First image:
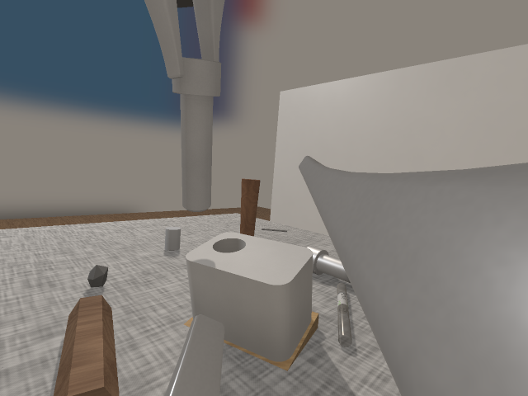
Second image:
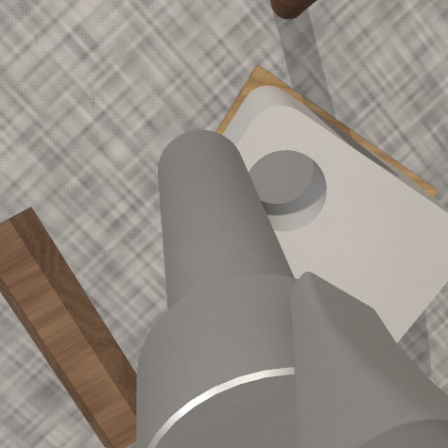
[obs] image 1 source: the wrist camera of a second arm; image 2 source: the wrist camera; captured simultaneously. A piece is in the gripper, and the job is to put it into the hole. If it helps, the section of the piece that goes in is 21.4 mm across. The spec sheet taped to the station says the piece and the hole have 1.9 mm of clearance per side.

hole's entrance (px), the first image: (229, 245)
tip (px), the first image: (196, 207)
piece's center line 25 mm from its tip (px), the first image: (196, 176)
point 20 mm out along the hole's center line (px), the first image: (227, 220)
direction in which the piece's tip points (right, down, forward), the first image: [-0.09, 0.92, 0.38]
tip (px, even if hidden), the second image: (200, 169)
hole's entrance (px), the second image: (285, 191)
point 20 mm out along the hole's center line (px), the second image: (291, 211)
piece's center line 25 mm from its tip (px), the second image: (210, 208)
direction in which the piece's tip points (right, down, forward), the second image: [-0.18, -0.49, 0.86]
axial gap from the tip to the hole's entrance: 27.3 mm
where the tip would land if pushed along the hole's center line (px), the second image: (203, 148)
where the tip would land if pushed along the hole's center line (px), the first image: (200, 239)

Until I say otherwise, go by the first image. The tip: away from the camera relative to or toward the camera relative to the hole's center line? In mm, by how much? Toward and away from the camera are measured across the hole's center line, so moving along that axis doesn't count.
16.5 mm away

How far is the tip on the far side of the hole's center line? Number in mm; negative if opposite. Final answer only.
16.5

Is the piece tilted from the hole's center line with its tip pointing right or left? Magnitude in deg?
5° left

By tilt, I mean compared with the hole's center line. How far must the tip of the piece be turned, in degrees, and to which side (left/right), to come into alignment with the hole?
5 degrees, right

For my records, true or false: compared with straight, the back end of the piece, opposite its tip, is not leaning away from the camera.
True
